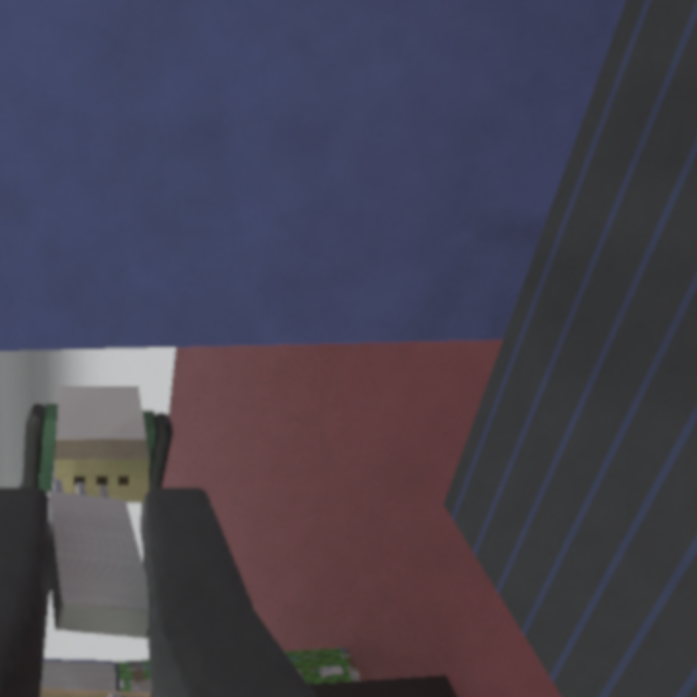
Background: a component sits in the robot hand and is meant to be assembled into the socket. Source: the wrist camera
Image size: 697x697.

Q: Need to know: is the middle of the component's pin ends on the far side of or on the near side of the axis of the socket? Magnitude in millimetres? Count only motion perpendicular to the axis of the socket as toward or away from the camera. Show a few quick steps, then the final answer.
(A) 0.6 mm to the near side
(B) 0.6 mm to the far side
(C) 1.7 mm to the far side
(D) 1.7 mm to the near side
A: Tip at (80, 485), socket at (101, 481)
Gap along the axis ≈ 4.4 mm
Pushed straight in, it lands at (80, 472)
Its miss has a component of 9.6 px to the near side
Scale that way ≈ 5.65 px/mm
Offset = 9.6 / 5.65 = 1.7 mm
=> D
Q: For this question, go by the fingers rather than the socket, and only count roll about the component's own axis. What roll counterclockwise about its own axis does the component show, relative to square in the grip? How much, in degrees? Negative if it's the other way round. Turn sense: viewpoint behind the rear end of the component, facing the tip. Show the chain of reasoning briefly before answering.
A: Across its tip, its midline runs from (54, 482) to (105, 488)
Square in the fingers, that would run from (53, 486) to (106, 483)
So it's rolled about 12° clockwise
=> -12
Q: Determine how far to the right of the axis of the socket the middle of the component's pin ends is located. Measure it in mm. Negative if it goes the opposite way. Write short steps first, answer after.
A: Tip at (80, 485), socket at (101, 481)
Gap along the axis ≈ 4.4 mm
Pushed straight in, it lands at (80, 472)
Its miss has a component of 21.6 px left
Scale that way ≈ 6.37 px/mm
Offset = 21.6 / 6.37 = 3.4 mm
=> -3.4
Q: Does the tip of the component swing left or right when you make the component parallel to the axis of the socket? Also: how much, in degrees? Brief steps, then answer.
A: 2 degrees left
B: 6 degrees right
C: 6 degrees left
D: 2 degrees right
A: Tip at (80, 485)
30 mm back along its center line: (103, 609)
If it were straight, that would be at (78, 602)
The difference has a component of 24.3 px right
At about 8.18 px/mm, that's 24.3 / 8.18 = 3.0 mm
Its rear end leans asin(3.0 / 30) = 6° that way, so its tip points left
=> B
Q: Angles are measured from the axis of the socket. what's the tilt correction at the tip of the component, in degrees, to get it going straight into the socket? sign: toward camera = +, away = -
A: -3°
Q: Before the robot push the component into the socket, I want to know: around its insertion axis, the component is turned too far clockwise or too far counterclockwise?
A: Too far clockwise
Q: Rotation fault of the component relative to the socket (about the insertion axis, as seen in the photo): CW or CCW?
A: CW
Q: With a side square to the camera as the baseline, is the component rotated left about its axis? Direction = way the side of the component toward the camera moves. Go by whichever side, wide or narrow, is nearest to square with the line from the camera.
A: no
